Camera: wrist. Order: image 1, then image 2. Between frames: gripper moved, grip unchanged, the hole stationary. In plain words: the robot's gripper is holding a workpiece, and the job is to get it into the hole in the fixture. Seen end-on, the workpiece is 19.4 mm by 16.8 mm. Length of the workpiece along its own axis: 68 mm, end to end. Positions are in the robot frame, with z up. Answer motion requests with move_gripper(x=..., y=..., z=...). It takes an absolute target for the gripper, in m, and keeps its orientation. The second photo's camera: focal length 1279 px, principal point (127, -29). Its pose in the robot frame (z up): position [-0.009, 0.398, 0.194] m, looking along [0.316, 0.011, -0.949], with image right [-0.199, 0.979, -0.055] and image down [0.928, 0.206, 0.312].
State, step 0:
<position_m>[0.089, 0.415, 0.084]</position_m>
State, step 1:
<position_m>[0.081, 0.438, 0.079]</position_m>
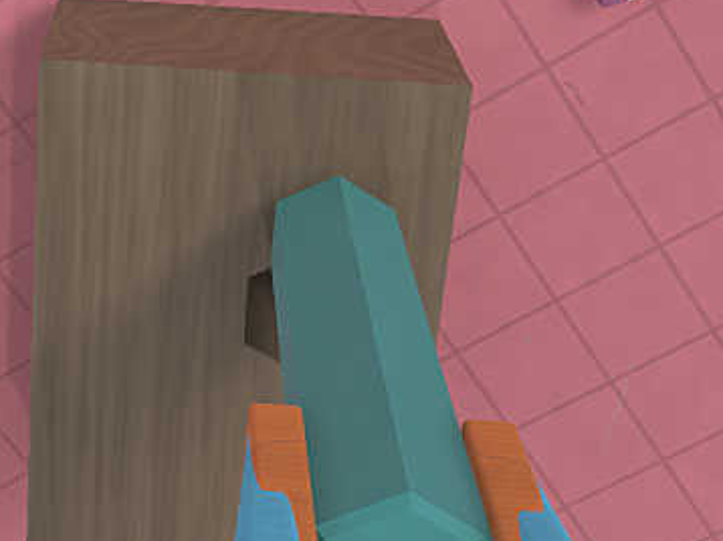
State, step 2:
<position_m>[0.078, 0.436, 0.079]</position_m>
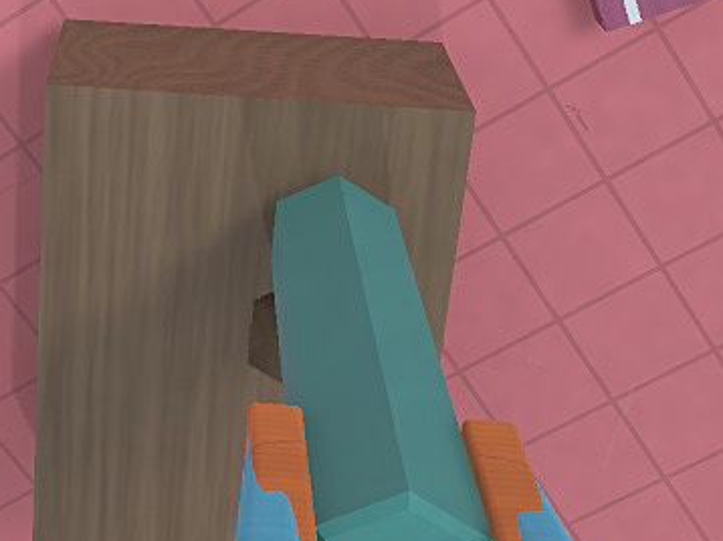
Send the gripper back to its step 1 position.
move_gripper(x=0.081, y=0.438, z=0.079)
